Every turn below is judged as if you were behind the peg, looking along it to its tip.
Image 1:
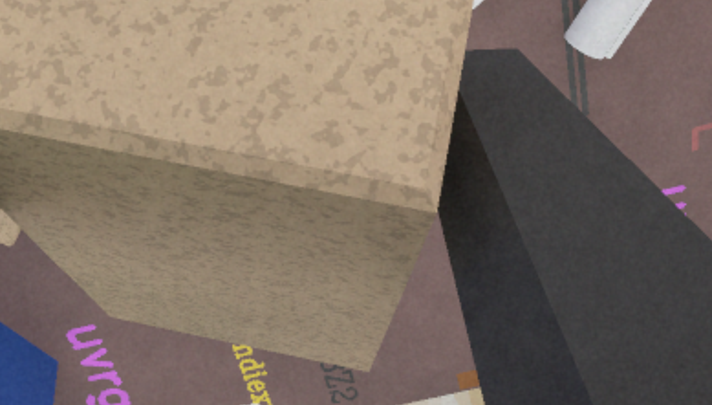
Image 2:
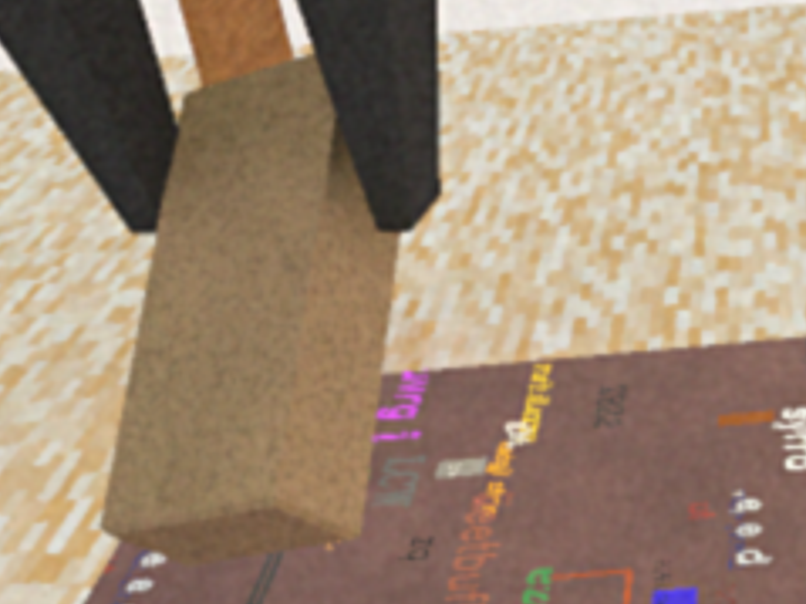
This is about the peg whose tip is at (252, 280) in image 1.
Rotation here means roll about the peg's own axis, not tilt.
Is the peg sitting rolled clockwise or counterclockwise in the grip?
clockwise
